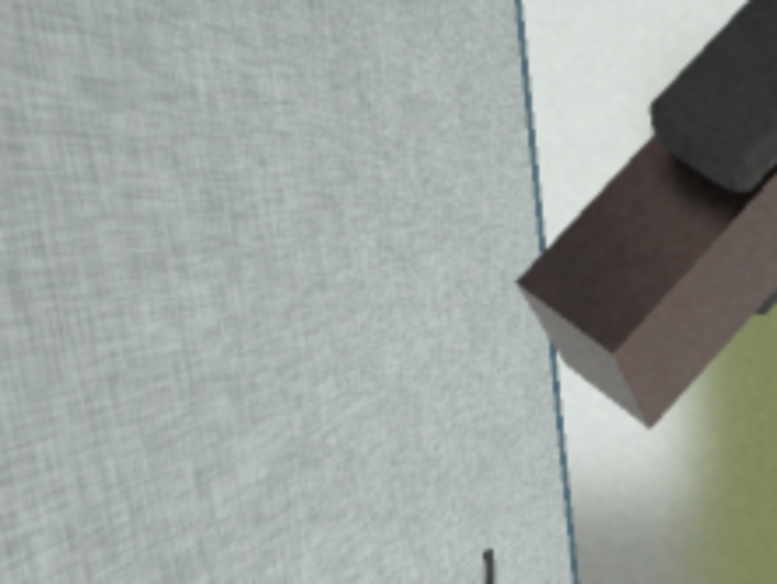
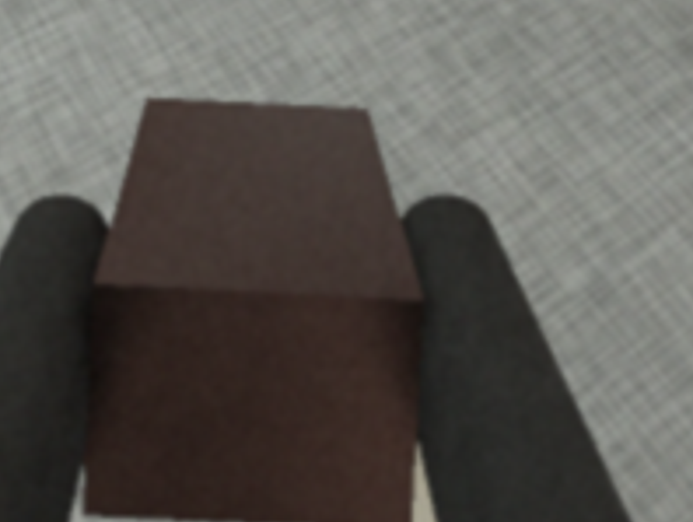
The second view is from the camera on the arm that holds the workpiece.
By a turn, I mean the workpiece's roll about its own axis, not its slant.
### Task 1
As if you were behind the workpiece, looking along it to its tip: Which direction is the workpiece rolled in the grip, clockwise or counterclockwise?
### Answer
clockwise

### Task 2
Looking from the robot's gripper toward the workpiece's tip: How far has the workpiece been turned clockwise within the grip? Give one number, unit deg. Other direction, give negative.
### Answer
+3
